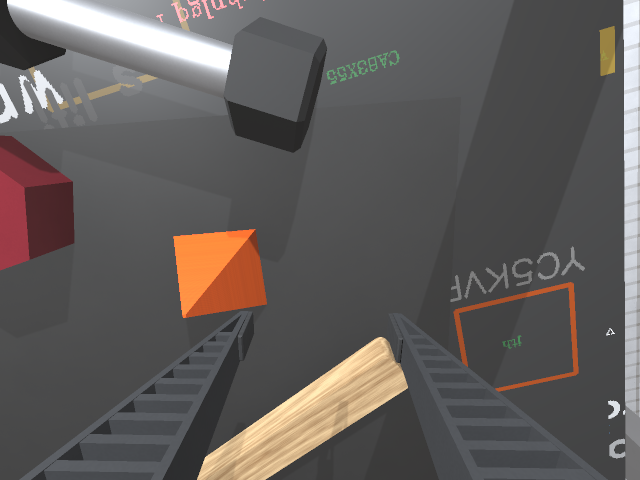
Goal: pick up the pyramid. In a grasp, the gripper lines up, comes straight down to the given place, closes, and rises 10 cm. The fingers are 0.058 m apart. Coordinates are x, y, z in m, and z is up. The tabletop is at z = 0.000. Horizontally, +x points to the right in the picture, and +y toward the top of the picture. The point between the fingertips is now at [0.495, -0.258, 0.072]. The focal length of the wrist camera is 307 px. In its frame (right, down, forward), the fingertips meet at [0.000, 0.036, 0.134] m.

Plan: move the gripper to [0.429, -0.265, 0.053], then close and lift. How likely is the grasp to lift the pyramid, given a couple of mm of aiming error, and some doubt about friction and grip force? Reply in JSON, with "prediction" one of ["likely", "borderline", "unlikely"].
{"prediction": "likely"}

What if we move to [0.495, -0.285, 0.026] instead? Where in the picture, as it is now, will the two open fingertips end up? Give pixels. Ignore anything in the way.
[273, 319] and [369, 321]

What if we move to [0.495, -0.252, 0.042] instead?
[264, 280] and [375, 282]

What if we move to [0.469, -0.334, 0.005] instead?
[243, 365] and [325, 366]

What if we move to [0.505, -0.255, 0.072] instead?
[276, 316] and [410, 318]

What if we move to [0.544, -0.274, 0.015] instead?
[352, 296] and [445, 297]

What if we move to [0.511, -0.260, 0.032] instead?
[296, 287] and [400, 288]

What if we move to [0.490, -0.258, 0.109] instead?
[213, 383] and [394, 386]

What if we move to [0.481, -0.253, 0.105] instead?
[187, 362] and [363, 365]
